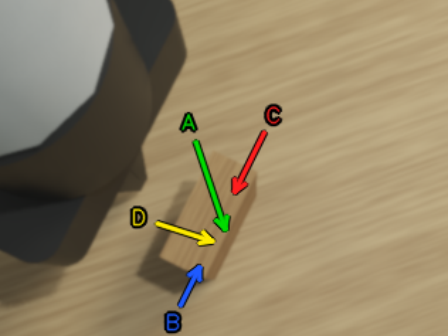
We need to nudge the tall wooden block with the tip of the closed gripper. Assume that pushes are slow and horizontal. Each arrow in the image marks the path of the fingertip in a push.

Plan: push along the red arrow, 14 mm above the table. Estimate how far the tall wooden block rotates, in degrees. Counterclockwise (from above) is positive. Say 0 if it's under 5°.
0
